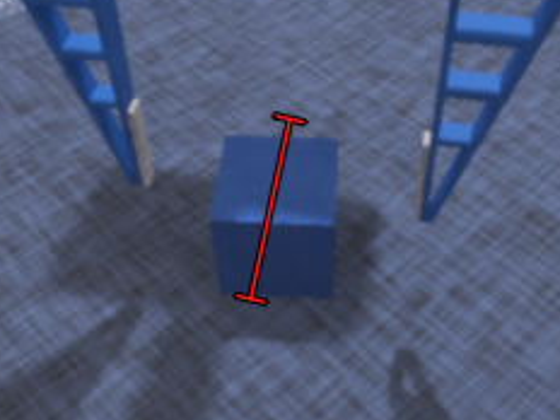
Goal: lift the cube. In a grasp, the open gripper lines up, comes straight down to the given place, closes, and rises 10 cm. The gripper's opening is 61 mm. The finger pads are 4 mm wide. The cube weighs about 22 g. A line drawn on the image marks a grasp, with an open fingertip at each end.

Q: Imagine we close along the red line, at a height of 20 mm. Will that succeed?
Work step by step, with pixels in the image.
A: Open fingertips: (250, 298) and (289, 119)
Way in: clear.
The fingers overlap it by 9 mm from their tips.
Width at the pads: 28 mm
Once gripped, the pads press on it head-on.
Weight: about 22 g
Center of mass: (278, 216), 2 mm horizontally from the middle of where it's gripped
The pads can hold that.
Answer: Yes
